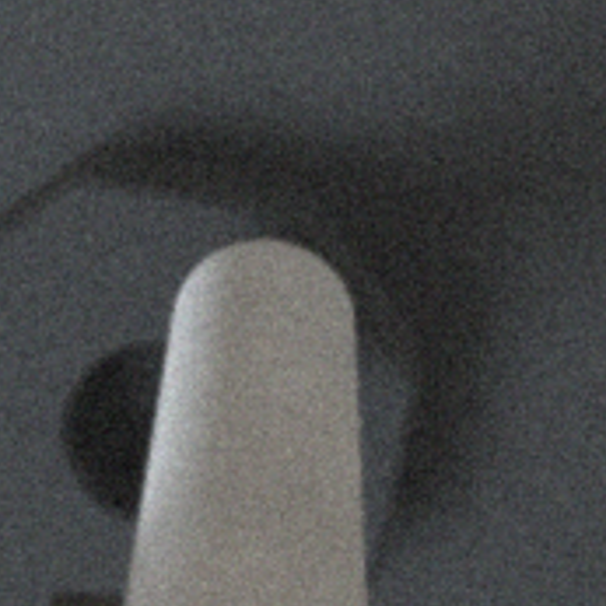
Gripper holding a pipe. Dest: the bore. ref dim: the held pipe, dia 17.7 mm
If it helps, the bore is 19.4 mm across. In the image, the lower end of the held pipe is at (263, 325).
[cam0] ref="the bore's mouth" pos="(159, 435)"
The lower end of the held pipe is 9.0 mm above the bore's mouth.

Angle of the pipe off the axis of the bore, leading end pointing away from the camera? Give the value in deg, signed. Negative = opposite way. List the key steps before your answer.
If it were straight, the pipe would be seen about 16° from end-on
It's seen about 20° from end-on
Its rear end leans 20 - 16 = 4° farther from the camera, so its leading end points closer to the camera
So: -4
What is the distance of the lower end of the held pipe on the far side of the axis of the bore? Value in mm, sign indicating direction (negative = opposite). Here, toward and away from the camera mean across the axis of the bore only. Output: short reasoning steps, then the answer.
Leading end at (263, 325), bore at (159, 435)
Gap along the axis ≈ 9.0 mm
Pushed straight in, it lands at (268, 301)
Its miss has a component of 155.4 px closer to the camera
Scale that way ≈ 9.24 px/mm
Offset = 155.4 / 9.24 = 16.8 mm
So: -16.8
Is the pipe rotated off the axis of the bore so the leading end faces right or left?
Left
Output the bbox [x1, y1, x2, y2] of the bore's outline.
[68, 346, 251, 521]
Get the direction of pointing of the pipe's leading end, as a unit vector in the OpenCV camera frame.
[0.12, -0.38, 0.92]
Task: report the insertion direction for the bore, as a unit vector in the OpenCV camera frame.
[0.15, -0.31, 0.94]
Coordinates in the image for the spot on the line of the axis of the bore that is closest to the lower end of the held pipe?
(150, 463)
